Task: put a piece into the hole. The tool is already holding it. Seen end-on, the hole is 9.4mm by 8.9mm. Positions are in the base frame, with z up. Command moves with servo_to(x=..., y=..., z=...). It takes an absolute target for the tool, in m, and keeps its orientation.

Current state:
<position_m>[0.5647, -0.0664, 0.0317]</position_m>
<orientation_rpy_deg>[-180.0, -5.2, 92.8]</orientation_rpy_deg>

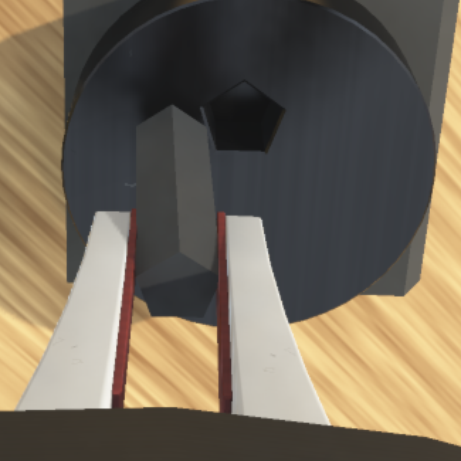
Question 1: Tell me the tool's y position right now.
-0.0664
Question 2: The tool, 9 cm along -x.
servo_to(x=0.4747, y=-0.0664, z=0.0317)
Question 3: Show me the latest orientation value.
[-180.0, -5.2, 92.8]
